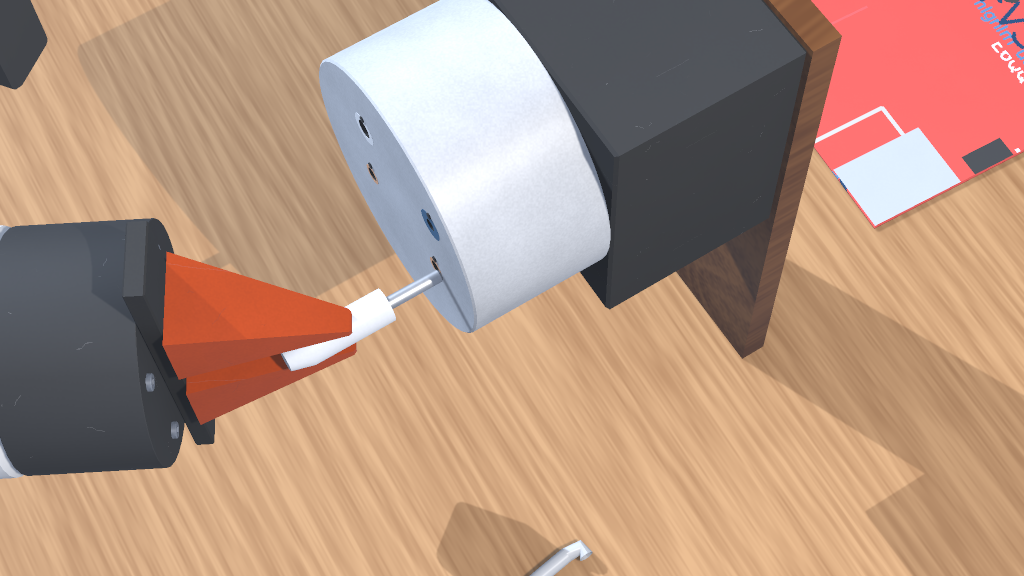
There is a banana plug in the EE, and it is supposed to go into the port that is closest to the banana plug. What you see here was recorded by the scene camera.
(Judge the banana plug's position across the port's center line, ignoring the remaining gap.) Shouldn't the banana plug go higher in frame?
Yes

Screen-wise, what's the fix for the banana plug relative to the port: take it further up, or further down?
Take it further up on the screen.

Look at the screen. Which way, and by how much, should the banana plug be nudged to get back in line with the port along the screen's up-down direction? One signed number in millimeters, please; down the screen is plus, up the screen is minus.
-3 mm
